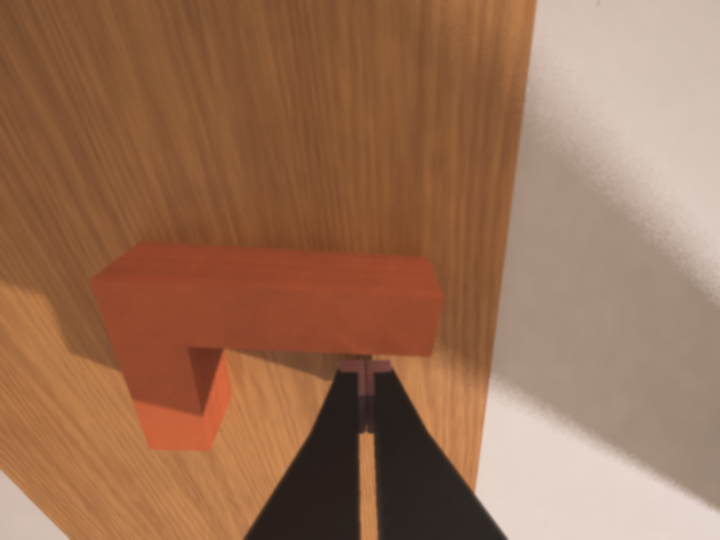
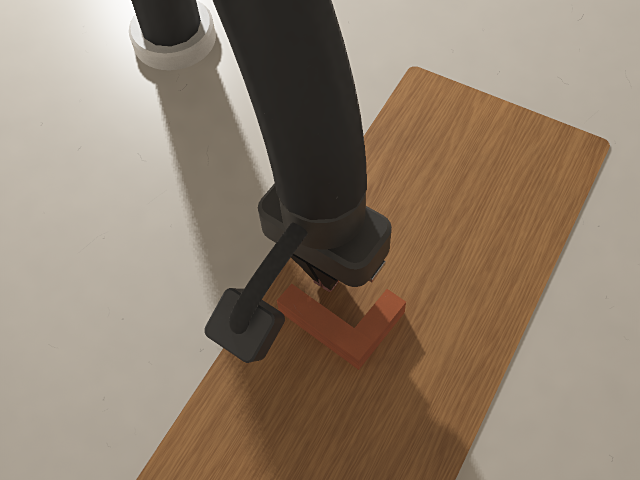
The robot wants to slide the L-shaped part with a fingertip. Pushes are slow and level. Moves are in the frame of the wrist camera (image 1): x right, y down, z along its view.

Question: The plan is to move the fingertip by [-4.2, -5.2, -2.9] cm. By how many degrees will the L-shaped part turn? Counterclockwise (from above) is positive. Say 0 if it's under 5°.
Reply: 50
